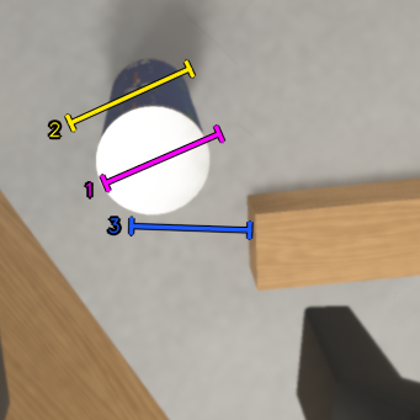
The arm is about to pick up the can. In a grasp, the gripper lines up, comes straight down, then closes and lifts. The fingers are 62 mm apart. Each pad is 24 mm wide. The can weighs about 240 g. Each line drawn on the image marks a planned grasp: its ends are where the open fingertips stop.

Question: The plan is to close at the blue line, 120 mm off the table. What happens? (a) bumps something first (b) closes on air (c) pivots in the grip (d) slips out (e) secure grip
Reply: b
